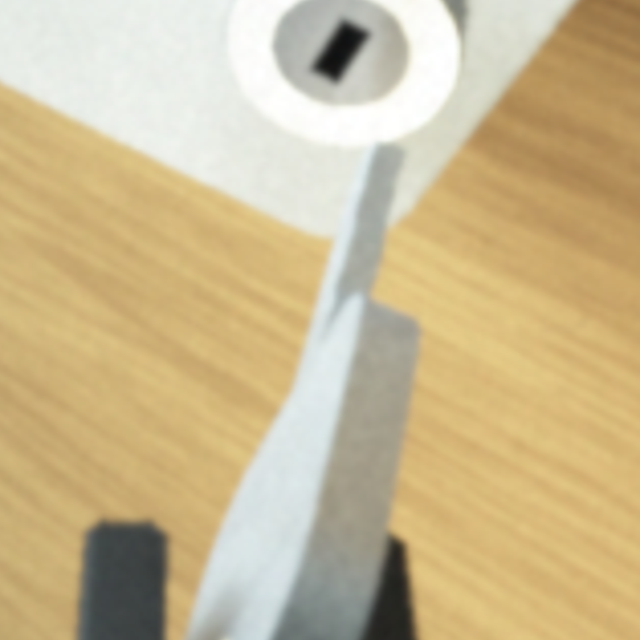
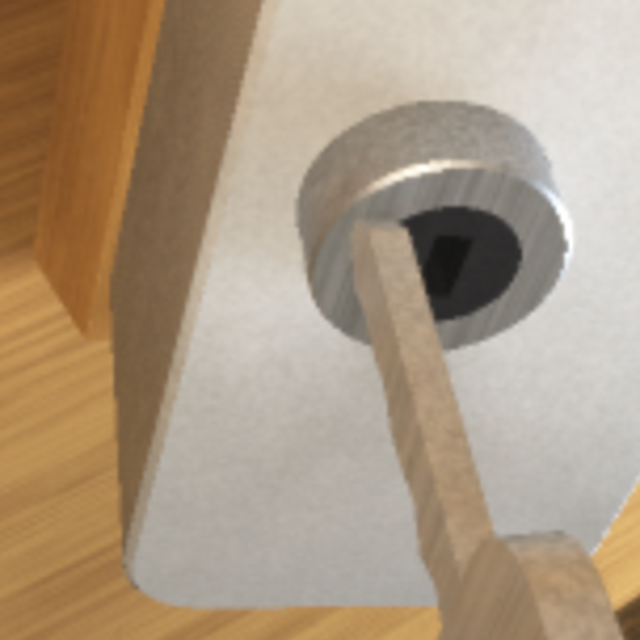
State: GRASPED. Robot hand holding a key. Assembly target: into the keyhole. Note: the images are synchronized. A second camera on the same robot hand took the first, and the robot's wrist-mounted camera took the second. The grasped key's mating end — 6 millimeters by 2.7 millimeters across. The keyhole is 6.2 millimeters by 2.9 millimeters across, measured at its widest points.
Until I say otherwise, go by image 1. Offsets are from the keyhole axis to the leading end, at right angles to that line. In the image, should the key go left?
Yes
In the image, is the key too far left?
No
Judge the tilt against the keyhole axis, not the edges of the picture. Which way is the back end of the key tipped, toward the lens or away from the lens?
Toward the lens
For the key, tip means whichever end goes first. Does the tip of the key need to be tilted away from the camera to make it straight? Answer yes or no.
no
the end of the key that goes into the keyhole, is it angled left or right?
right
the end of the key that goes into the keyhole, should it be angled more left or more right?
left
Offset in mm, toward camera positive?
-7.2 mm
